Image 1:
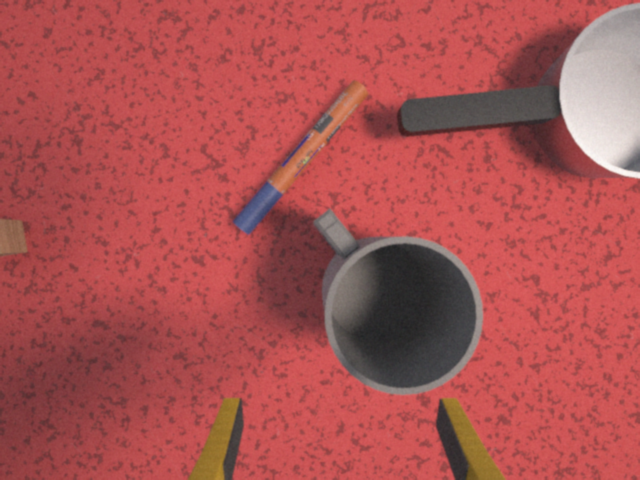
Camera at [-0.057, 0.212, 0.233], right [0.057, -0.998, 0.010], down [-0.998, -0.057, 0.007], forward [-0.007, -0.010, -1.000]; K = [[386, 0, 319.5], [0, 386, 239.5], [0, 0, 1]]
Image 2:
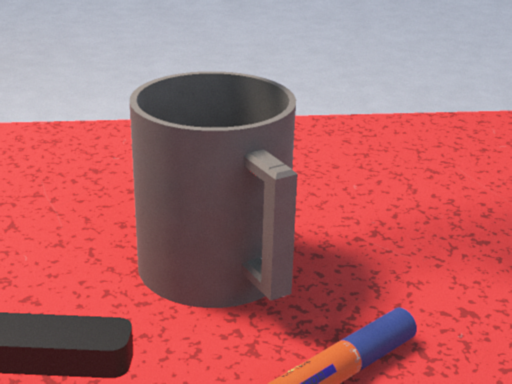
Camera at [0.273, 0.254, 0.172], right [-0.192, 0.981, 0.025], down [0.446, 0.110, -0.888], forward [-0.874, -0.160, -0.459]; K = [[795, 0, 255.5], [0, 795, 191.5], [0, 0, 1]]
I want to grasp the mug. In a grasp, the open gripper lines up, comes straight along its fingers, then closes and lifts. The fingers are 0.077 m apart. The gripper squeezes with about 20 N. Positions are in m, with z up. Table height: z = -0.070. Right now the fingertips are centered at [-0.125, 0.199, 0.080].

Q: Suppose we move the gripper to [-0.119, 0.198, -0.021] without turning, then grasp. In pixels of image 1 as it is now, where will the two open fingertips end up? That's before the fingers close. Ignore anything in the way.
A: [274, 332] and [391, 333]

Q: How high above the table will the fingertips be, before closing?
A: 0.049 m

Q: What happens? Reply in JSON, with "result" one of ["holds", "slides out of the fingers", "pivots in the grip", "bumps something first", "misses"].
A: {"result": "bumps something first"}
